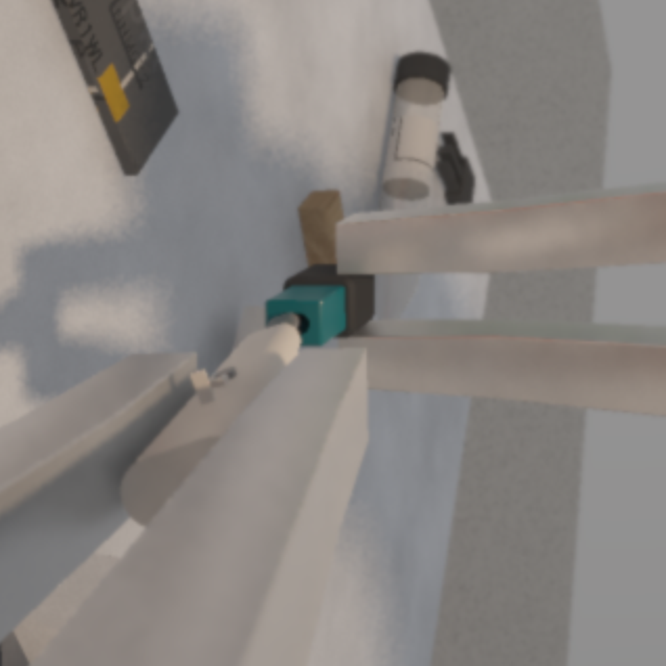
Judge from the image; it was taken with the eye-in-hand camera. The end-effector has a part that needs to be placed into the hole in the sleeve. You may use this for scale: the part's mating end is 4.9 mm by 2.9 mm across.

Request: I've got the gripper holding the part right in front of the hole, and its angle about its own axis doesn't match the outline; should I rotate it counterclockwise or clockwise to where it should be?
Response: Rotate it 17° clockwise.

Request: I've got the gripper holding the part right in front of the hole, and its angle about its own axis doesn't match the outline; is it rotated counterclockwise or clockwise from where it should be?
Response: It's rotated 17° counterclockwise from where it should be.

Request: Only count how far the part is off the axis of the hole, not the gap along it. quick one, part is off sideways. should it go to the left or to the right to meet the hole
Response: to the right

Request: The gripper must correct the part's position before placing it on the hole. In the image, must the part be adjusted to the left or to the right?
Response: To the right

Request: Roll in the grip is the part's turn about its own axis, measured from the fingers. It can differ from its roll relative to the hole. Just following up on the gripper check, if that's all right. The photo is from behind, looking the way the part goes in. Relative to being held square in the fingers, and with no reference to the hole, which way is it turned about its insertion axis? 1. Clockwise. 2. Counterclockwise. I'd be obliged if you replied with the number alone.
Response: 2

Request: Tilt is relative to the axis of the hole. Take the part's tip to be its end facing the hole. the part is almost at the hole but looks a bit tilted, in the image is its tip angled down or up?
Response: its tip is angled up.

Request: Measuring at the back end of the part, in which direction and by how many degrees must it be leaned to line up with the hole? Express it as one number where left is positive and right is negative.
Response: +11°

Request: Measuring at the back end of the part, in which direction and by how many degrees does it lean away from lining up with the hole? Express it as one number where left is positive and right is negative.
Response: -11°

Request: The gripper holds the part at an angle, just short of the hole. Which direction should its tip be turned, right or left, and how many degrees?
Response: Right, 11 degrees
